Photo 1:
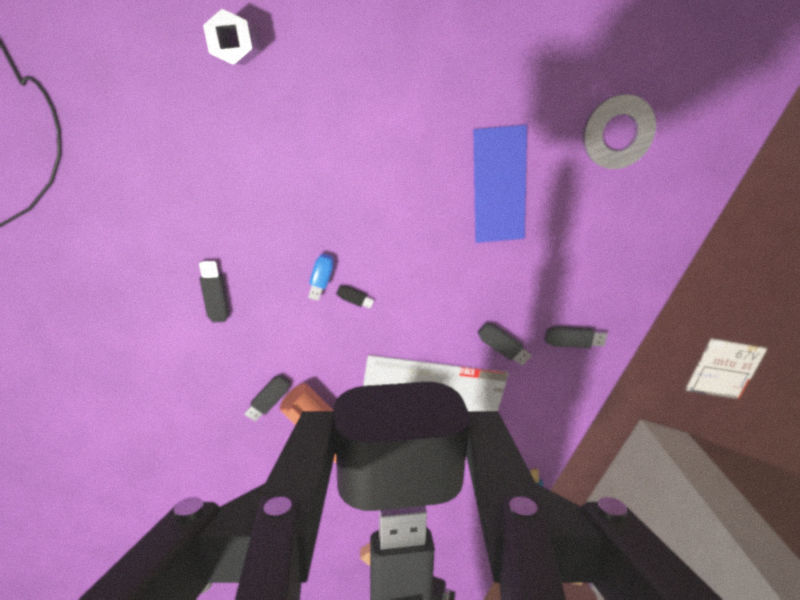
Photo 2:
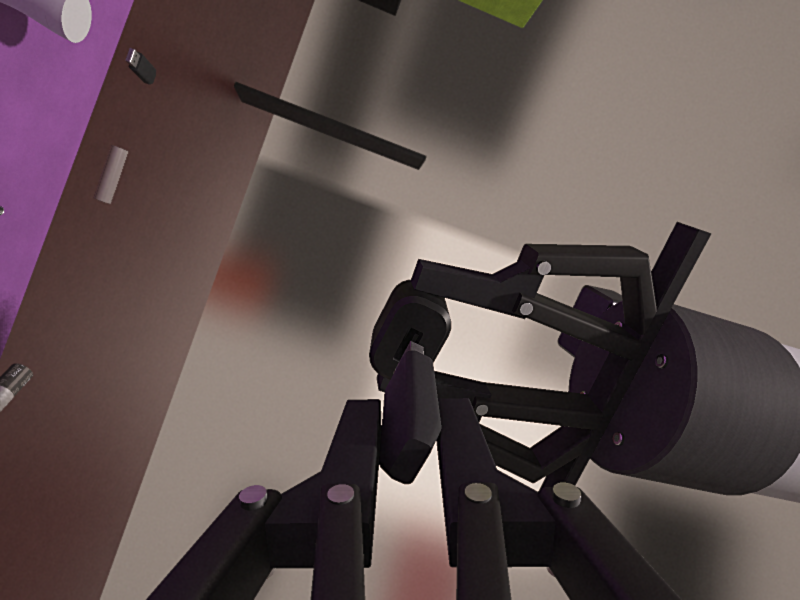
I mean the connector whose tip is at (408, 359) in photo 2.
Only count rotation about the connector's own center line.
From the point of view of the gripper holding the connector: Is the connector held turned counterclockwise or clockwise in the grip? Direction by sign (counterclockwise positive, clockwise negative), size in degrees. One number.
-27
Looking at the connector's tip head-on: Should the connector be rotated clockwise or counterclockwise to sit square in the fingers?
clockwise
